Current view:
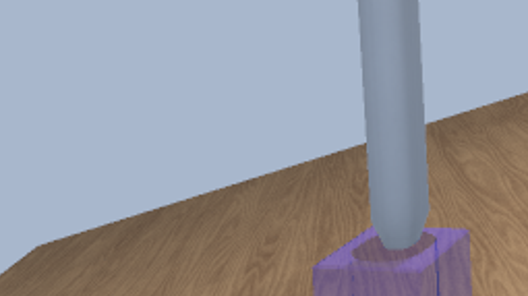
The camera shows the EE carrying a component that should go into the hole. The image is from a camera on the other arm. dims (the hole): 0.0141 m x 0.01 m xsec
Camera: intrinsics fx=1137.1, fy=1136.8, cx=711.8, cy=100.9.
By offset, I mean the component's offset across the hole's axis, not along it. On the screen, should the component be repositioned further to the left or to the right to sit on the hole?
It should be repositioned further to the left.
